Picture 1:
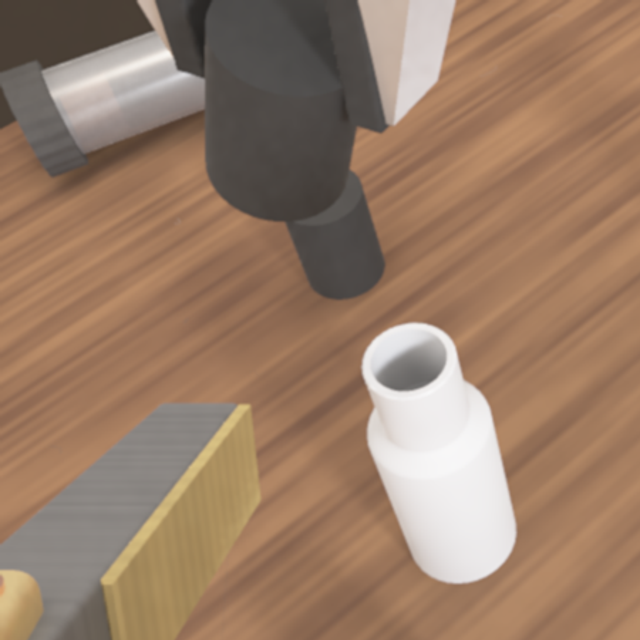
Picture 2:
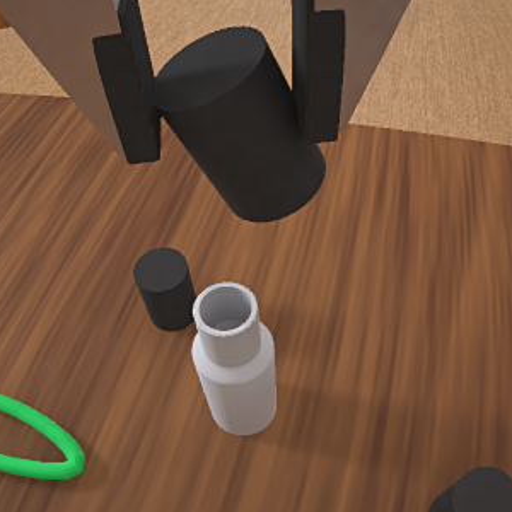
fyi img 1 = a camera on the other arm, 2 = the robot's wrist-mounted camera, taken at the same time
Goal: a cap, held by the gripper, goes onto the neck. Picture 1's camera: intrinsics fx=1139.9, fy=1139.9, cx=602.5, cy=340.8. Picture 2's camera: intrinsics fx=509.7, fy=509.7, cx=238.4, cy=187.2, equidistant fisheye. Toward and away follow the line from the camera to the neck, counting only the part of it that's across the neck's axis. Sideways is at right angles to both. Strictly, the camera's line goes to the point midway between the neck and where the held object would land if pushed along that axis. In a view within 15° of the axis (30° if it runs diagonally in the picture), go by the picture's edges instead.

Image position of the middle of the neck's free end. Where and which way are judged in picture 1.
(408, 359)
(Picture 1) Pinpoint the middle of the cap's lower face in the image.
(278, 165)
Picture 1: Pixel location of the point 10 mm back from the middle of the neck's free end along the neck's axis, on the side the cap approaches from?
(398, 326)
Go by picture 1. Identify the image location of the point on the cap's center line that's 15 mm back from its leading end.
(283, 103)
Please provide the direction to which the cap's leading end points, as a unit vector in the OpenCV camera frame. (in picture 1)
[-0.29, 0.46, 0.84]
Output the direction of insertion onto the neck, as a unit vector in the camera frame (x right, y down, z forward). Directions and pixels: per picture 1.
[0.04, 0.59, 0.80]
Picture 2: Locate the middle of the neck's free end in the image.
(225, 308)
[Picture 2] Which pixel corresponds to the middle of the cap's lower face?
(275, 179)
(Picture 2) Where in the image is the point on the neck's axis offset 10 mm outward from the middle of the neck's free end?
(221, 286)
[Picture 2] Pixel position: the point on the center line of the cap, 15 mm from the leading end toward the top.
(243, 127)
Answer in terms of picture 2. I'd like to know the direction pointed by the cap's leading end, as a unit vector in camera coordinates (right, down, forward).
[0.43, 0.62, 0.66]
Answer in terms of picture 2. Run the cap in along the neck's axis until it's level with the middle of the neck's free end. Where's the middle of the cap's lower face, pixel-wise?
(279, 301)
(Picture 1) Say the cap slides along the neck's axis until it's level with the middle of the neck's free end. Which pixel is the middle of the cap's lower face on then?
(342, 334)
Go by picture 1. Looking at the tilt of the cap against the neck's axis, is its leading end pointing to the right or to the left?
left
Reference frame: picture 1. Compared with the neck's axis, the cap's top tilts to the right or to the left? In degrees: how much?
right, 15.3°
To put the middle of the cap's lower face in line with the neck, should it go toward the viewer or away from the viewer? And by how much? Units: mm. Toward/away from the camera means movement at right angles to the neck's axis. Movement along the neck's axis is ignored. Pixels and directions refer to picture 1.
toward, 10.4 mm
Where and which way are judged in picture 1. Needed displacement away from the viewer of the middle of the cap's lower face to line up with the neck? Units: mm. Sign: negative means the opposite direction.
-10.4
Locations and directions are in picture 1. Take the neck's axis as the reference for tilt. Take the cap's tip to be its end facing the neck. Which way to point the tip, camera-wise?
Toward the camera.
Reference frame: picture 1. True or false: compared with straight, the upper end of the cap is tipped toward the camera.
True
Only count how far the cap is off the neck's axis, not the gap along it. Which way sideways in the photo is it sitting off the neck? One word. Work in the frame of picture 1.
left
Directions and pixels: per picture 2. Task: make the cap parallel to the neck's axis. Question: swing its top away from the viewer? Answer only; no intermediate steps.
yes
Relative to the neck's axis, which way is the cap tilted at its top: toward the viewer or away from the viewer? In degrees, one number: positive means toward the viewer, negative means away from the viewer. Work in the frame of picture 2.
1.8
